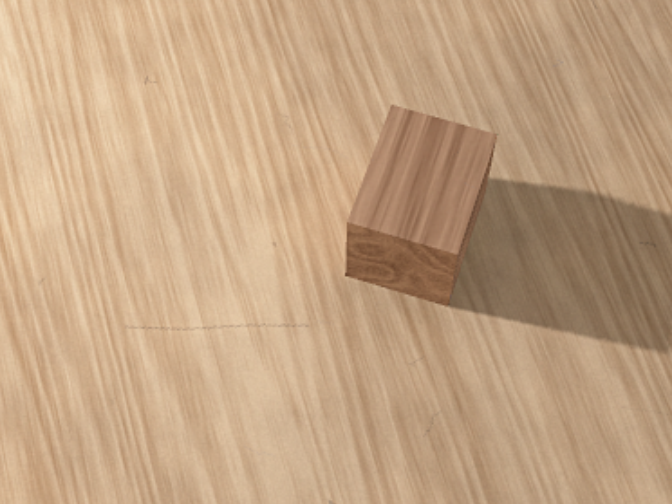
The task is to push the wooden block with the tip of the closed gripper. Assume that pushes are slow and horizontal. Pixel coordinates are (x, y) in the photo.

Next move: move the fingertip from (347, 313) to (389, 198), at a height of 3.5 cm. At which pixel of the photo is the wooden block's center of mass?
(419, 206)

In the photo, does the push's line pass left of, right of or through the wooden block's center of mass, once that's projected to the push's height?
Left of it

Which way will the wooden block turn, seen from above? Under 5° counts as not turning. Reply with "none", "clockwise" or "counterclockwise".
clockwise
